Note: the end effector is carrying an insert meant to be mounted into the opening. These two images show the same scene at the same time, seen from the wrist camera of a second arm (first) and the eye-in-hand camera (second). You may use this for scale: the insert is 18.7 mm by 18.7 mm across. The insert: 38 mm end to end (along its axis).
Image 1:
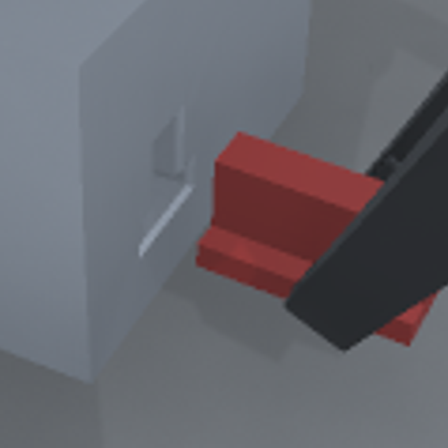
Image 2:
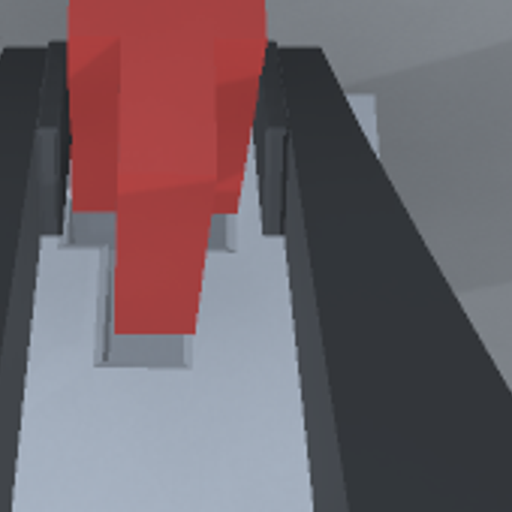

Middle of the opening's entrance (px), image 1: (168, 173)
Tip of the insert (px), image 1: (224, 190)
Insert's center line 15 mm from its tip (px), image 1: (307, 220)
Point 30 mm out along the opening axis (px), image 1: (334, 227)
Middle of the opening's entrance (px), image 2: (146, 275)
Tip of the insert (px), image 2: (154, 250)
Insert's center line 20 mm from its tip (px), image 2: (160, 167)
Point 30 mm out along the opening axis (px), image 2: (143, 160)
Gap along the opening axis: 11 mm
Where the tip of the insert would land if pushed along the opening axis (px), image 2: (155, 287)
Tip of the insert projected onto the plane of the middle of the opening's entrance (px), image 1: (165, 171)
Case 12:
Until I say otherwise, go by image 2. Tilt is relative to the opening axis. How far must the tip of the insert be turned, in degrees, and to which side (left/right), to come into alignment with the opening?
2 degrees, right
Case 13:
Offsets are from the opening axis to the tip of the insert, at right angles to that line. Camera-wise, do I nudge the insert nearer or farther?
farther
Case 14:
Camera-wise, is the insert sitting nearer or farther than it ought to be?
nearer
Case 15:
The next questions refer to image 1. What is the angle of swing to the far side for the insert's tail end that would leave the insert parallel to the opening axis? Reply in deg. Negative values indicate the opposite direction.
1
